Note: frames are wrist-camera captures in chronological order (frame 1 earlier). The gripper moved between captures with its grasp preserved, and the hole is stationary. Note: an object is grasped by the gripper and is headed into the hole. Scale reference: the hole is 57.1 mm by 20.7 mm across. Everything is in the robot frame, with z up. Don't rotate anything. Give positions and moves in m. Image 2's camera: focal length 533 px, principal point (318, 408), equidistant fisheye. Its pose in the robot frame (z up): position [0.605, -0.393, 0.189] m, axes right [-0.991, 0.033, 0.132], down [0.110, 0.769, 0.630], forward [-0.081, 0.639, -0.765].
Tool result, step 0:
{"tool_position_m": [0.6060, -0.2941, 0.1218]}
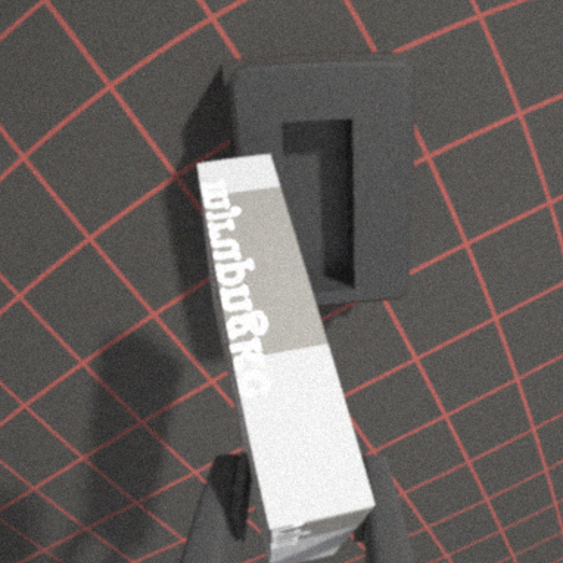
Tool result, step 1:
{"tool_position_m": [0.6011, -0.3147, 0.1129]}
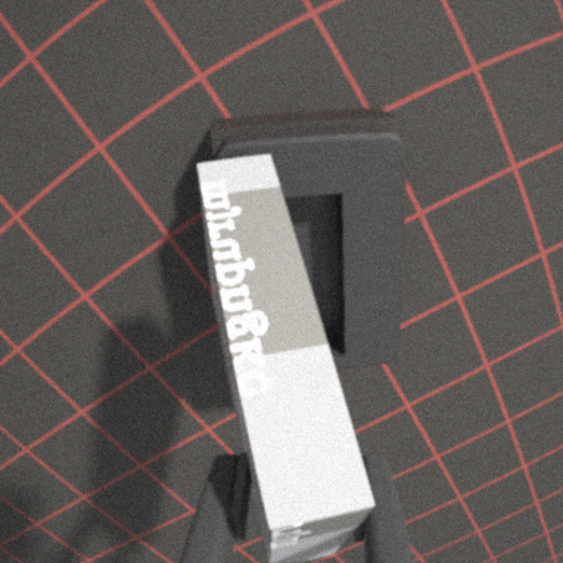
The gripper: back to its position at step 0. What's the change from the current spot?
[0.0049, 0.0206, 0.0089]
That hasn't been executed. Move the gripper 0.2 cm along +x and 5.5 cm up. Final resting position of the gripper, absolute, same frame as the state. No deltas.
[0.6031, -0.3147, 0.1679]
